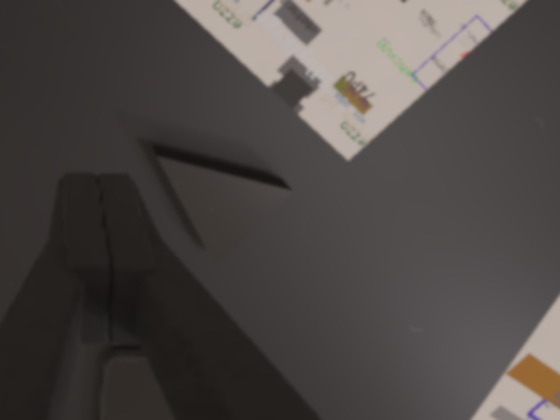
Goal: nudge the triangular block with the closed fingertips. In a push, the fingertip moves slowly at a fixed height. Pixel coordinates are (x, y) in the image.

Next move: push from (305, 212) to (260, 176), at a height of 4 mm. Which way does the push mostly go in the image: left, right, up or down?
left

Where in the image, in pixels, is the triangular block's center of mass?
(218, 199)

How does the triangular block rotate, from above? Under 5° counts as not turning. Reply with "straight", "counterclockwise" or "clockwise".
counterclockwise
